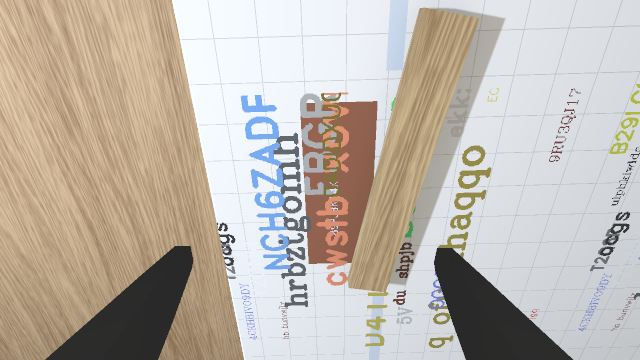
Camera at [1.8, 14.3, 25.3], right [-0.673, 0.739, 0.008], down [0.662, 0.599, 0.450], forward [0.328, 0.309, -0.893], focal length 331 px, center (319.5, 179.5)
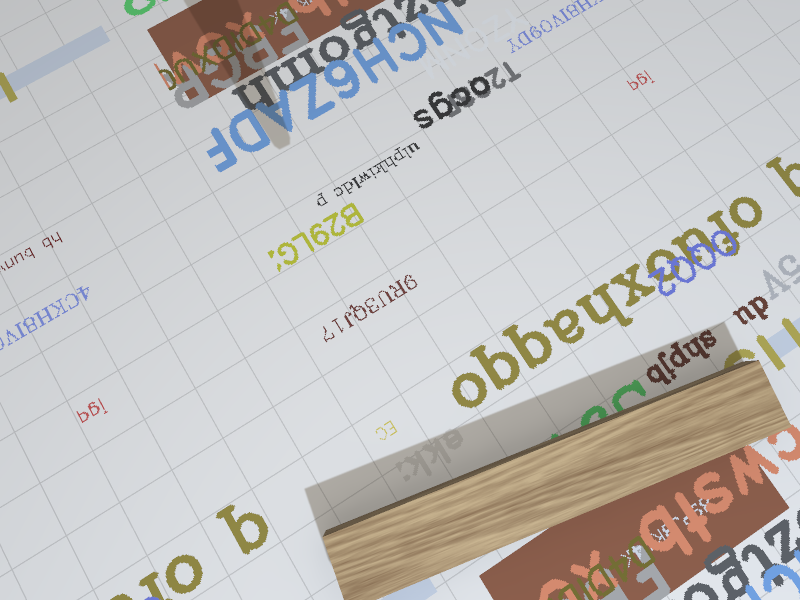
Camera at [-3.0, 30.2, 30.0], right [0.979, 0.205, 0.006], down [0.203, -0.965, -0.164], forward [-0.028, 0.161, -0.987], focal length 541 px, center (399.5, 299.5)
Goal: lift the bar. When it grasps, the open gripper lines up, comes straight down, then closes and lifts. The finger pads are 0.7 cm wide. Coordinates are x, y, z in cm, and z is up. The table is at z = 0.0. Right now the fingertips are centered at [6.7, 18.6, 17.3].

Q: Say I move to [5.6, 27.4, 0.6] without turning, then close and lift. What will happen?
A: It's held firmly, and lifts cleanly.

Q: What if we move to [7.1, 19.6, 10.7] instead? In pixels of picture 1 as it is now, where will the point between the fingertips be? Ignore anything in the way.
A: [324, 181]

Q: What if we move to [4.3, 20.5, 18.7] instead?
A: [429, 272]

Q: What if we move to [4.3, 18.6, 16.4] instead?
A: [368, 186]

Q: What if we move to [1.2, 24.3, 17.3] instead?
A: [576, 244]

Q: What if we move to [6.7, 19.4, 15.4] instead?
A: [330, 231]

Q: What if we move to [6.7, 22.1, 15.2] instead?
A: [380, 266]

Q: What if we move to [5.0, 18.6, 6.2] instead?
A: [335, 113]

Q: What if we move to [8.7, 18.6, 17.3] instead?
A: [274, 289]
